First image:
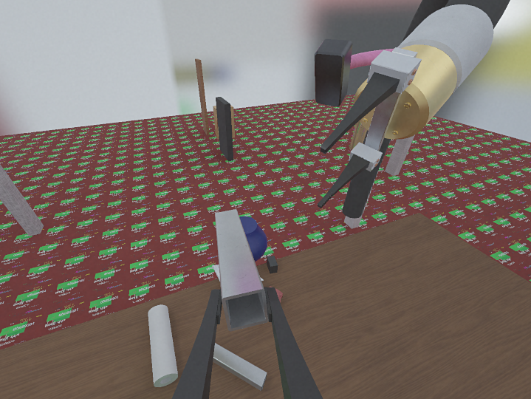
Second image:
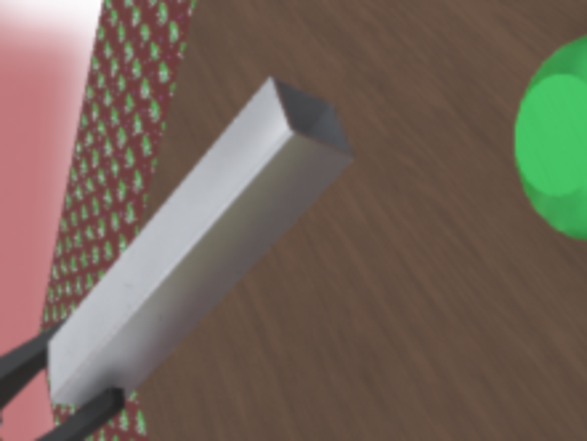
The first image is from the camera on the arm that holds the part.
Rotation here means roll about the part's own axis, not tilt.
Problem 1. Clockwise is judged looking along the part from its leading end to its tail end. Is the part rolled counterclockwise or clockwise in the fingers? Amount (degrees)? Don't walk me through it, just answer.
7 deg clockwise
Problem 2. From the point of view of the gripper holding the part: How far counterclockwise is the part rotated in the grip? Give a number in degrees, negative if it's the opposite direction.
+7
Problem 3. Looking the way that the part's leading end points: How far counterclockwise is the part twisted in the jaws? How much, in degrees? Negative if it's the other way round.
+7
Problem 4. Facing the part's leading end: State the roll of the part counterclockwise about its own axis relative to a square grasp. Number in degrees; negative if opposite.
-7
